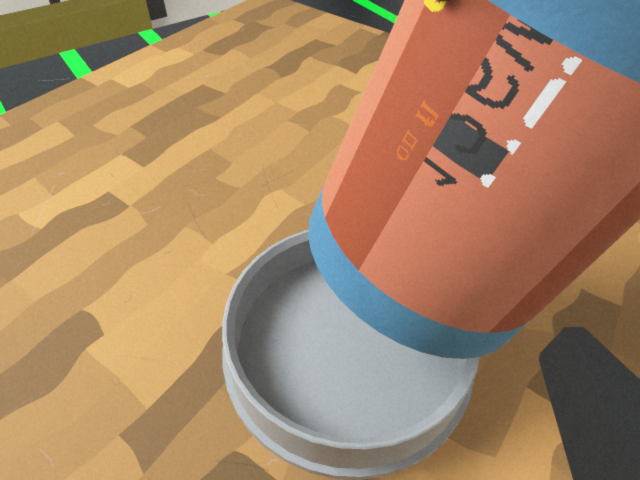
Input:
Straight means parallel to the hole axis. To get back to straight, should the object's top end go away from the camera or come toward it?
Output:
Toward

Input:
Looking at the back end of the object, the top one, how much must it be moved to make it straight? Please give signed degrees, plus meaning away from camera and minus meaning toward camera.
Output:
-9°

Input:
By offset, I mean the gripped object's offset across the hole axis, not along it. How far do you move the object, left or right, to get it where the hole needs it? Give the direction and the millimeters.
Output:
14.4 mm left

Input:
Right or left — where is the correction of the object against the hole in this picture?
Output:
Left

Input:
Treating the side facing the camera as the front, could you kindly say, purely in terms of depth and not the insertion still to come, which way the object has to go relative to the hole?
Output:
Toward the front

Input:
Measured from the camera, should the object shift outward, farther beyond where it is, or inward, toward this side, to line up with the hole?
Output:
Inward

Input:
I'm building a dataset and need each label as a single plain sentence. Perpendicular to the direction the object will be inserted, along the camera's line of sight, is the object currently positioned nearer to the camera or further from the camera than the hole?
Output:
It is positioned further from the camera.

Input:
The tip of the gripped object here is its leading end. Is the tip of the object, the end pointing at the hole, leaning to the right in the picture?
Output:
No
